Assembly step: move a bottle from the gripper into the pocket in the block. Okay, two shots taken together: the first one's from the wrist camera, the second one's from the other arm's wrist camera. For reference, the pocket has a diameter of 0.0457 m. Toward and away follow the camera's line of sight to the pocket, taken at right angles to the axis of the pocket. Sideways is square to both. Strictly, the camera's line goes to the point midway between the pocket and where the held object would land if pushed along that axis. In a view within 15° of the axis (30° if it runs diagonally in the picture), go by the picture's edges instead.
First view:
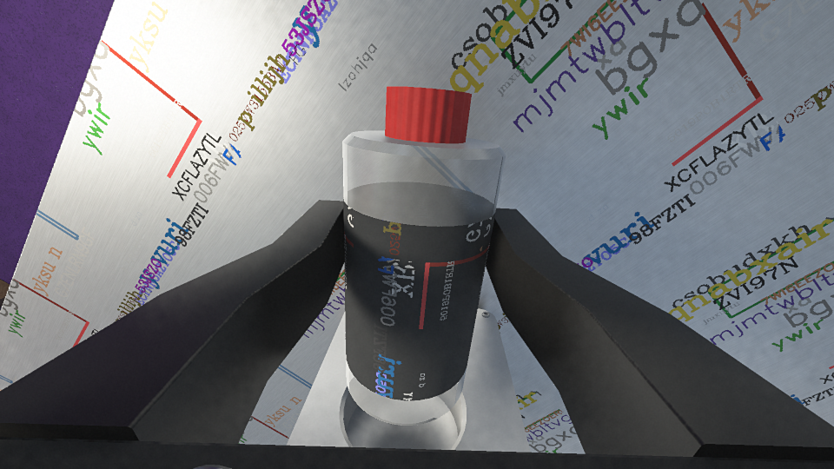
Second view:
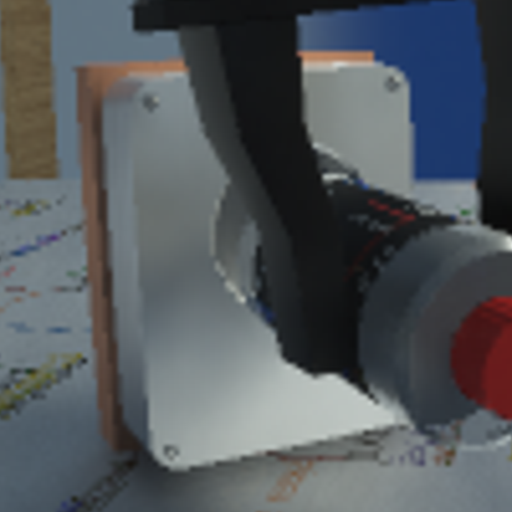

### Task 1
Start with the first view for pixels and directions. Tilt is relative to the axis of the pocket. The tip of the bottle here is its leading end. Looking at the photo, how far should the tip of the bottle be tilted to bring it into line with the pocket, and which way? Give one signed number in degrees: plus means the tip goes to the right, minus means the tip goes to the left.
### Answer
2°
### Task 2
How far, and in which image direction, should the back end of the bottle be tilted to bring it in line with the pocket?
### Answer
2° to the left
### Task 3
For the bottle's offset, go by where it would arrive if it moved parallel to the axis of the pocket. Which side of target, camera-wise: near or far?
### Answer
Far.
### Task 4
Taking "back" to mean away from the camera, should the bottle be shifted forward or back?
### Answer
forward
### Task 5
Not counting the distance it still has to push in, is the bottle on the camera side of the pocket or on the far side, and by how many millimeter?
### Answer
On the far side, 5.1 mm.
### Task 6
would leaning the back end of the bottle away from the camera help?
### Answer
no
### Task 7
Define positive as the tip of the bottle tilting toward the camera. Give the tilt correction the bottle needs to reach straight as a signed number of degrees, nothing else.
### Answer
-2
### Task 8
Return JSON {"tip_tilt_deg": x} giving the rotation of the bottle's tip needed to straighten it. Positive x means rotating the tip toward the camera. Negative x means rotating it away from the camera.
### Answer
{"tip_tilt_deg": -2}
